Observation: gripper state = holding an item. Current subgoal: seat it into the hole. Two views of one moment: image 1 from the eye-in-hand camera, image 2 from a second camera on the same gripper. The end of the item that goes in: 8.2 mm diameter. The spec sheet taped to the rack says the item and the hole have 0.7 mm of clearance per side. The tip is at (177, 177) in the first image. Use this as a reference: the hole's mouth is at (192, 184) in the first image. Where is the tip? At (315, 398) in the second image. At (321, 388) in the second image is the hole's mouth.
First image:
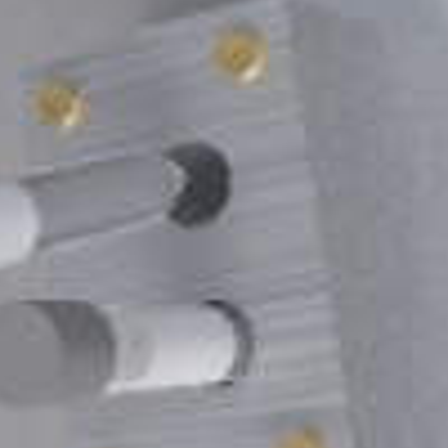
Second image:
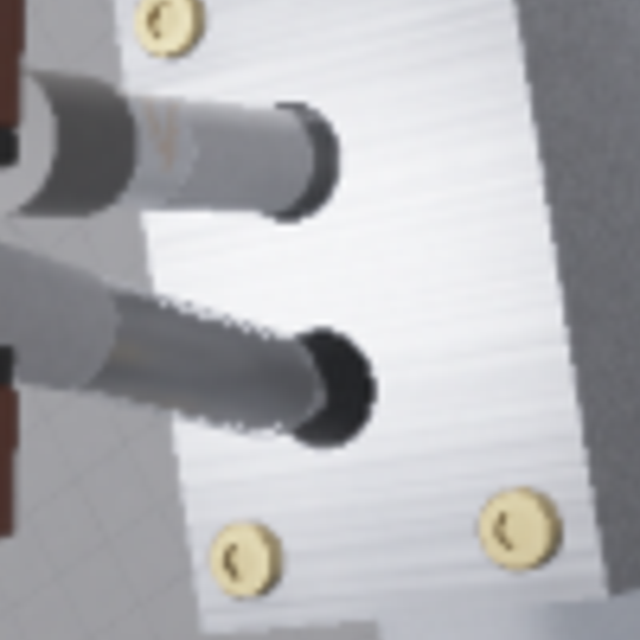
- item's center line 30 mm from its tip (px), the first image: (24, 215)
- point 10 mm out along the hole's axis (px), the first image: (146, 179)
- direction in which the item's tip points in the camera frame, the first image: [0.61, -0.16, 0.78]
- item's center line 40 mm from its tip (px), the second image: (12, 313)
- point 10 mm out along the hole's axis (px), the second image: (255, 392)
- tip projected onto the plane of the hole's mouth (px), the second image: (328, 397)
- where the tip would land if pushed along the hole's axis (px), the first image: (187, 178)
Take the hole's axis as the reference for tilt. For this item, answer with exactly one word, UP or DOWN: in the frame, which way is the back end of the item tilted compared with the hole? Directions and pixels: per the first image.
DOWN
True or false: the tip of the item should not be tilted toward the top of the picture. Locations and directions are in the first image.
True
